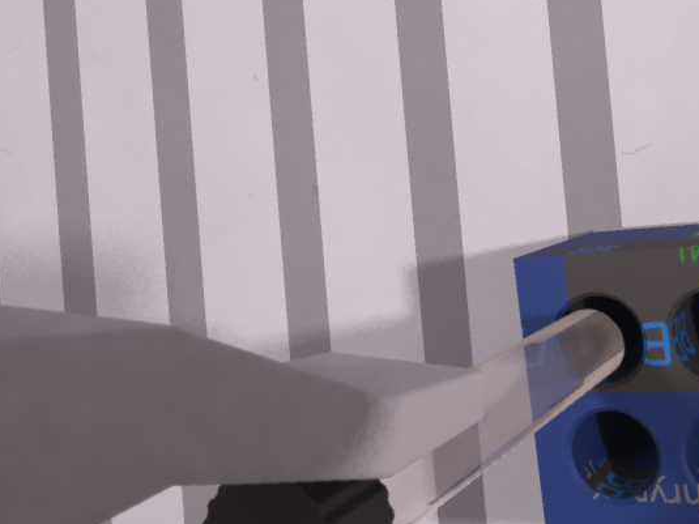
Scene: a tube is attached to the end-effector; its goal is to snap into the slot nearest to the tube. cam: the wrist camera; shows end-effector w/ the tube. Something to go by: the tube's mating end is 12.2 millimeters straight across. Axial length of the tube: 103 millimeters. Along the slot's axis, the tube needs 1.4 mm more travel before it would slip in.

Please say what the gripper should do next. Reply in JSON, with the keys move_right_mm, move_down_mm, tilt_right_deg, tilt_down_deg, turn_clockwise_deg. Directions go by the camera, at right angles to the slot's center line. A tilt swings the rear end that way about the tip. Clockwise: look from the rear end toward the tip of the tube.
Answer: {"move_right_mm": 0.9, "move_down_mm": -0.3, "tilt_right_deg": 0, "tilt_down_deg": 0, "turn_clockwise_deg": 0}
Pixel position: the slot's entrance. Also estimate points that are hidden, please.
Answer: [598, 340]
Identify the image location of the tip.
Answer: [591, 342]
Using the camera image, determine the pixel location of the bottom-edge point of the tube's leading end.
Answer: [591, 373]
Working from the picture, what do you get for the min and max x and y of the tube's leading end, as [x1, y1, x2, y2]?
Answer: [561, 311, 622, 373]
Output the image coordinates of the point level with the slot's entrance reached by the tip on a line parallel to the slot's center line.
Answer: [593, 341]
